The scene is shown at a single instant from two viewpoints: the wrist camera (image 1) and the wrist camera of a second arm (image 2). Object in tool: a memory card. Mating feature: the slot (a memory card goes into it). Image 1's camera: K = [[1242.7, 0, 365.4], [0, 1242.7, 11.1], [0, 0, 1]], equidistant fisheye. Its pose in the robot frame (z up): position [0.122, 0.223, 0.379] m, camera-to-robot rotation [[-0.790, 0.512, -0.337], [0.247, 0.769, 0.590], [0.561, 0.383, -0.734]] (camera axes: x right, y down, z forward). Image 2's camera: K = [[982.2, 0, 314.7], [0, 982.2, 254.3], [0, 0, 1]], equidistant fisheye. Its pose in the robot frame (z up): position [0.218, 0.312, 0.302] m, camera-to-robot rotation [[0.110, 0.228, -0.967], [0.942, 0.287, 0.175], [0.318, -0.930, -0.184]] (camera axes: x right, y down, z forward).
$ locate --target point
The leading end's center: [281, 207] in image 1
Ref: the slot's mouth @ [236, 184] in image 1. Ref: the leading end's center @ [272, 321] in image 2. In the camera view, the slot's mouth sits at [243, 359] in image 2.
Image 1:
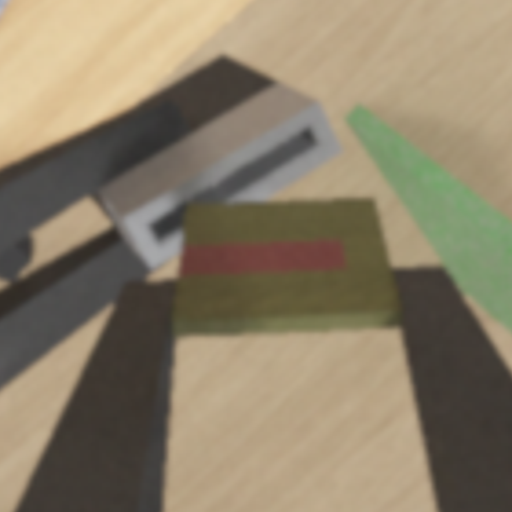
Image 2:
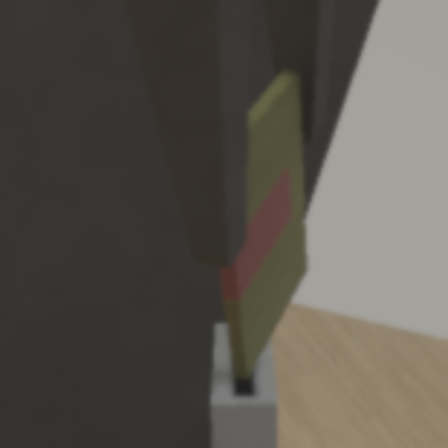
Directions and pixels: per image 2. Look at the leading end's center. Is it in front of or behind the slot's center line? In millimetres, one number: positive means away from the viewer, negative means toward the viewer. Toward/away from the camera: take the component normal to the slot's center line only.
3.1
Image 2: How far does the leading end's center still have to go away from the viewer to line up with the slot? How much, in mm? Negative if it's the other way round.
-3.1
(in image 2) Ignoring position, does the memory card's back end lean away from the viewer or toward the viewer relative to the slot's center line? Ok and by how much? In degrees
Toward, 21.1 degrees
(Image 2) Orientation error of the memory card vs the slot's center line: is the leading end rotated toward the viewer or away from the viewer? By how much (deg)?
Away, 21.1 degrees
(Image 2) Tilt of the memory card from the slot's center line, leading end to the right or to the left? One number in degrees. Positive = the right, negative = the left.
3.4
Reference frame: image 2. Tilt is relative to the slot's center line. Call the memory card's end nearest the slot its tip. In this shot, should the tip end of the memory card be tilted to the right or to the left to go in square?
It should be tilted to the left.
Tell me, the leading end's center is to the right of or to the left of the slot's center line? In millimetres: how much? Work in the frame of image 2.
Right, 4.0 mm
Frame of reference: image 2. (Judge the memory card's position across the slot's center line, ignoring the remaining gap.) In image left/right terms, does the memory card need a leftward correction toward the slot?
Yes
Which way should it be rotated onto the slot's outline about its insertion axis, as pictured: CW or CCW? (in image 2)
CCW
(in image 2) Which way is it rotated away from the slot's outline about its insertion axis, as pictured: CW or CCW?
CW
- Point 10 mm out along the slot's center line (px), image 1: [263, 206]
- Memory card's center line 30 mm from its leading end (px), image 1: [287, 316]
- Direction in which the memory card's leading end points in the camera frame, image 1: [-0.08, -0.24, 0.97]
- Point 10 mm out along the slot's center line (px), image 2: [242, 288]
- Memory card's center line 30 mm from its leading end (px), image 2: [257, 127]
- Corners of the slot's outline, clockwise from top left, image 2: [233, 329], [252, 329], [255, 395], [232, 395]
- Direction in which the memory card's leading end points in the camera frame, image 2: [0.03, 0.81, 0.59]
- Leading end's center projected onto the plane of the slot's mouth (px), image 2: [272, 351]
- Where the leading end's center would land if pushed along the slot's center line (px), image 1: [268, 198]
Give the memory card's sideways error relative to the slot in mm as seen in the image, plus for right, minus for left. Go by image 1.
+4.5 mm
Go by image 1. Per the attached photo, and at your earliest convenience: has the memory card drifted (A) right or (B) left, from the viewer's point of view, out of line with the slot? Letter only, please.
A
